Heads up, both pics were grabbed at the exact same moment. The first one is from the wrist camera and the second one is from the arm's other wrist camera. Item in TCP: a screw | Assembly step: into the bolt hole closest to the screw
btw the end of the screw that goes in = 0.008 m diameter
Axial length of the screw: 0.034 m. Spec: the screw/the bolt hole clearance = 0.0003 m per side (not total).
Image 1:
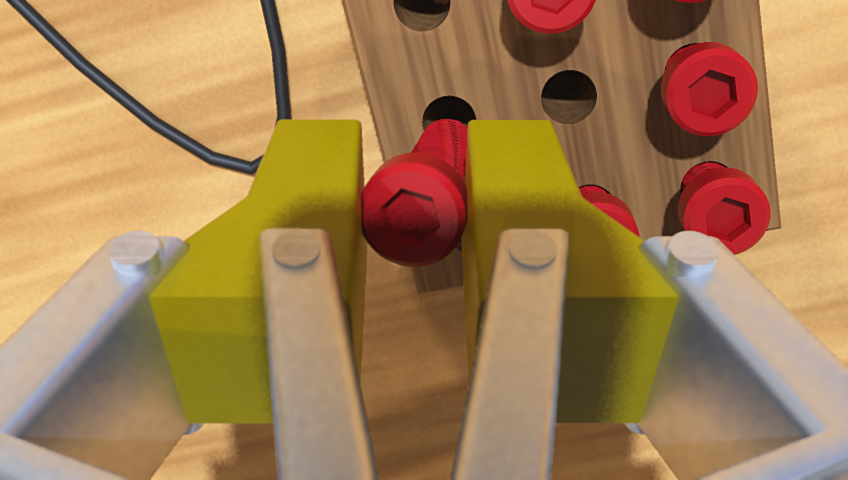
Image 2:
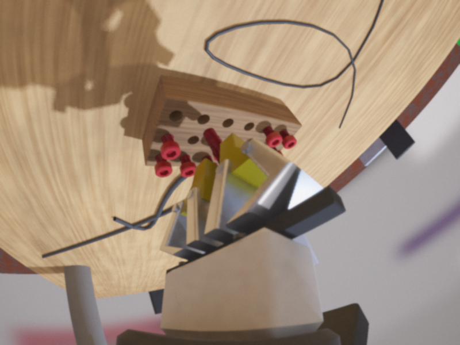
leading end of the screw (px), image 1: (447, 144)
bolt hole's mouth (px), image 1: (449, 122)
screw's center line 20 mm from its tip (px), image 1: (428, 182)
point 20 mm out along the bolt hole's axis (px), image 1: (443, 162)
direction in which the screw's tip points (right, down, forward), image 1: [0.15, -0.34, 0.93]
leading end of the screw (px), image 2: (208, 132)
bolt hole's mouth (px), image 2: (203, 119)
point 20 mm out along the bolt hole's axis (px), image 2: (212, 141)
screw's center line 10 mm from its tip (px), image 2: (215, 143)
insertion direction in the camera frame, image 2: [-0.35, -0.79, 0.50]
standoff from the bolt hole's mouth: 11.9 mm
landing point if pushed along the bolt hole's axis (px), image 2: (203, 119)
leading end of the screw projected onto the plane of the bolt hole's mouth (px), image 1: (450, 121)
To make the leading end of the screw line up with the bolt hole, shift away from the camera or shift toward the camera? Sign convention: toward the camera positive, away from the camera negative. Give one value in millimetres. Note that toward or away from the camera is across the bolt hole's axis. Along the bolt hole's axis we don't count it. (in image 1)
-0.1
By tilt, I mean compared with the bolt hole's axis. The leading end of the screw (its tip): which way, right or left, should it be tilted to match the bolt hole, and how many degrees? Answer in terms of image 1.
Left, 5°
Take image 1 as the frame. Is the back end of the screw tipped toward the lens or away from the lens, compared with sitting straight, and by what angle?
Toward the lens, 3°
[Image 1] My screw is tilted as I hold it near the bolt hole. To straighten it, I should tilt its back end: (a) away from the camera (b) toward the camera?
a
